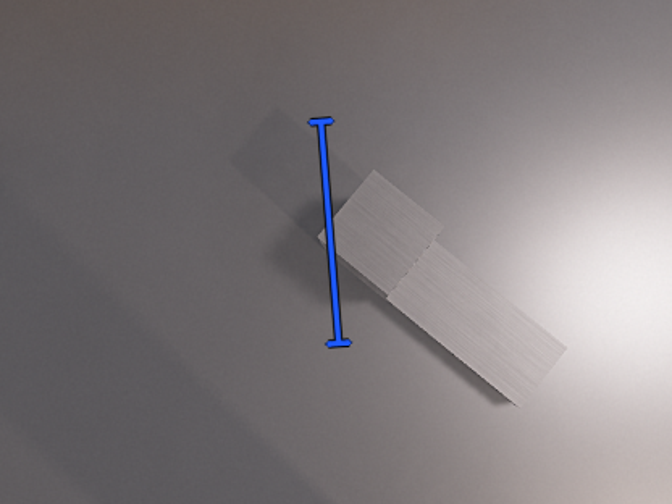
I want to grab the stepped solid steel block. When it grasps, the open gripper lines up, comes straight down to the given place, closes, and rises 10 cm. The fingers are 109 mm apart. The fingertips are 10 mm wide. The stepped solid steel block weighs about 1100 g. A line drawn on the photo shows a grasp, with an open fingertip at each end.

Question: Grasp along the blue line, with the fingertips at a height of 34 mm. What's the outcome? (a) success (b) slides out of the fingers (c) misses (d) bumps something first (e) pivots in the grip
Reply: b
